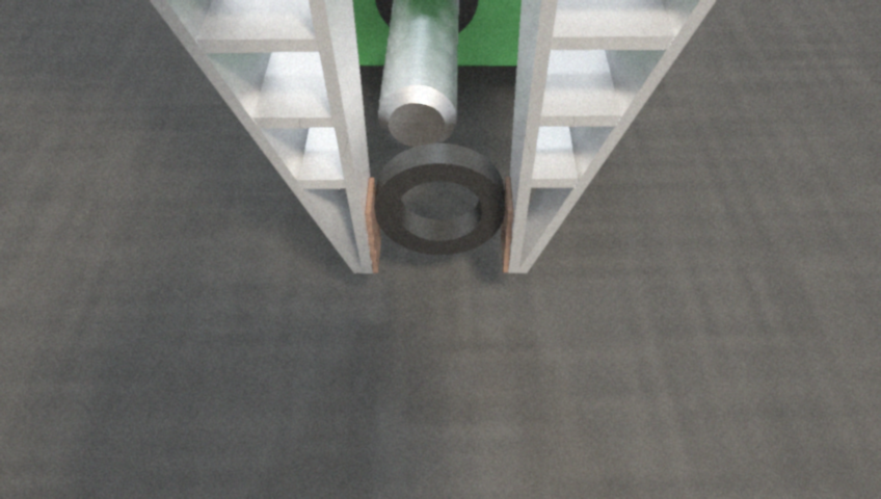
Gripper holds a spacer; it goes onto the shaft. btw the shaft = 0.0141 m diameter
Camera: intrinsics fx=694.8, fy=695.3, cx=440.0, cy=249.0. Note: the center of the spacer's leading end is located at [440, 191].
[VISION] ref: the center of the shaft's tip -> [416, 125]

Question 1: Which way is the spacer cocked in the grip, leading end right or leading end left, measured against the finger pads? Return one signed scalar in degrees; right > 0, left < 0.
0
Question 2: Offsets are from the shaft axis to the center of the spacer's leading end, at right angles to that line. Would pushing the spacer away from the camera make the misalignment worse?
Yes
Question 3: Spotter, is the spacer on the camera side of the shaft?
No
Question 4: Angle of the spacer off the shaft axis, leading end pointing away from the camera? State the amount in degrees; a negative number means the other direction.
0
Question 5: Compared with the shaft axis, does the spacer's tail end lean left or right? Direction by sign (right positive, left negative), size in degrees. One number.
+1
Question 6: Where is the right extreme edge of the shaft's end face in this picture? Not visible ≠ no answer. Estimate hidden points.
[445, 127]
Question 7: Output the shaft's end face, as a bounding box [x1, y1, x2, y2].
[388, 102, 444, 147]
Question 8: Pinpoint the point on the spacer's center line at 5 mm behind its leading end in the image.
[439, 211]
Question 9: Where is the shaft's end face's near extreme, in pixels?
[417, 102]
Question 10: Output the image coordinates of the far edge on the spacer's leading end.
[436, 234]
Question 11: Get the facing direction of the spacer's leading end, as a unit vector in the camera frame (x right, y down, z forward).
[0.01, -0.75, 0.66]
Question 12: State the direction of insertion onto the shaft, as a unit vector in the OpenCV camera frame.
[0.03, -0.75, 0.66]
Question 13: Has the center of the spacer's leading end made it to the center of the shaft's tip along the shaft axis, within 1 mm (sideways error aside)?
No
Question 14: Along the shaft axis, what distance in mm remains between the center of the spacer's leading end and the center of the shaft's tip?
7.3 mm
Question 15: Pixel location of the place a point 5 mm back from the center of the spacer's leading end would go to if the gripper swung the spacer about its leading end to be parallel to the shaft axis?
[439, 211]
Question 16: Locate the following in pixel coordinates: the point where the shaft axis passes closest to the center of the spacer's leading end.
[414, 152]
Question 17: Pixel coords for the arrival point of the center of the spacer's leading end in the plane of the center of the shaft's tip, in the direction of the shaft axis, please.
[441, 164]
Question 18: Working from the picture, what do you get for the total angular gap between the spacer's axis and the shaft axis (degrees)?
1
